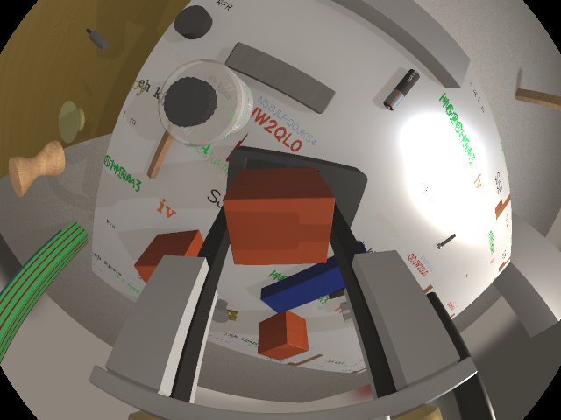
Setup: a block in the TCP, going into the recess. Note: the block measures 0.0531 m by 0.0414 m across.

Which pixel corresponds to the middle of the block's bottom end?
(278, 195)
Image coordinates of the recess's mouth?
(277, 190)
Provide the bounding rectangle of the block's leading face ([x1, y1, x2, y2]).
[240, 167, 315, 220]
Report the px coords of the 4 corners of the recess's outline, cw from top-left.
(244, 157), (319, 170), (306, 220), (239, 210)
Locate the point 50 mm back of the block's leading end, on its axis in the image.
(279, 233)
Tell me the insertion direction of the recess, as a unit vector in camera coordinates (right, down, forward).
[-0.02, -0.46, 0.89]
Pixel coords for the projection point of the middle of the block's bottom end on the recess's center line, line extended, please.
(277, 192)
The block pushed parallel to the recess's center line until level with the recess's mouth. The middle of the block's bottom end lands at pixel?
(278, 193)
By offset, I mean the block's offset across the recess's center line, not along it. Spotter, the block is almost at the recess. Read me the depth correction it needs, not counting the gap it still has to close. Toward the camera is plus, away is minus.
+2 mm
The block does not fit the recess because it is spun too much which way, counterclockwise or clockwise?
counterclockwise
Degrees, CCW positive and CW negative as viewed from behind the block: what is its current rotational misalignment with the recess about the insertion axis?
11°
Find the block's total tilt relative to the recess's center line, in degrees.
0°
